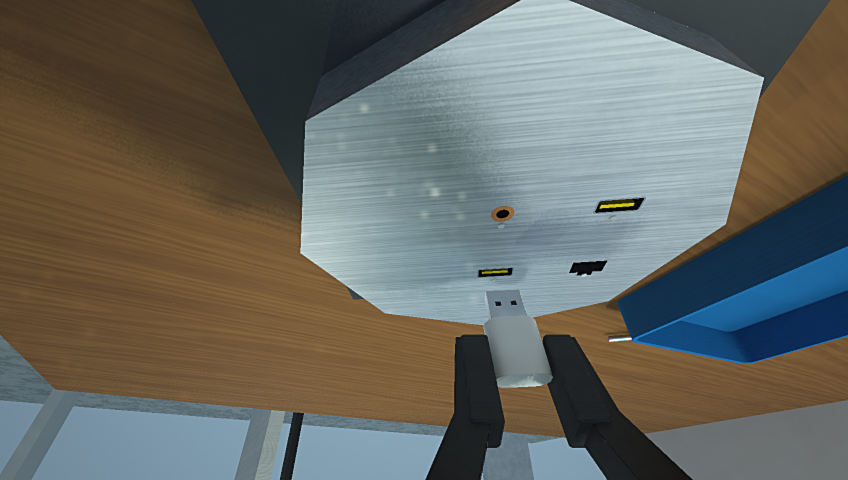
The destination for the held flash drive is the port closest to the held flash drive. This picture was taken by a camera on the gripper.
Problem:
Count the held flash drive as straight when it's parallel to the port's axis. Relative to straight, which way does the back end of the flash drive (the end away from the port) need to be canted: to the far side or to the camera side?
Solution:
Far side

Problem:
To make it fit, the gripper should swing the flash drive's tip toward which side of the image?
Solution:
Right

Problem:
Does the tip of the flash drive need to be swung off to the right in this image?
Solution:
Yes.

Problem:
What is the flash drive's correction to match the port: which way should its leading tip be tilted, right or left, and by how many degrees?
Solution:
Right, 3.4 degrees

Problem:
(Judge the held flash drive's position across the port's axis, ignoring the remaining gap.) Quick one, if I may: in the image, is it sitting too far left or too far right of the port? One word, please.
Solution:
right

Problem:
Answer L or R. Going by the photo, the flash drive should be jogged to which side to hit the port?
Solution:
L
